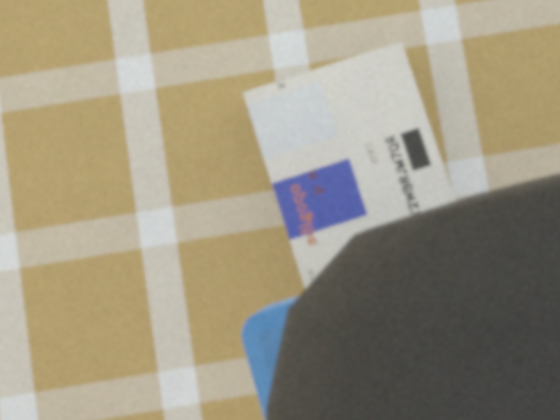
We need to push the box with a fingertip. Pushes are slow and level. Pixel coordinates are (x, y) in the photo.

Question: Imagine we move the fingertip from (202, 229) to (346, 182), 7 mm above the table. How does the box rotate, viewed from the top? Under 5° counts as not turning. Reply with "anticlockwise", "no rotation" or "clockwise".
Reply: no rotation
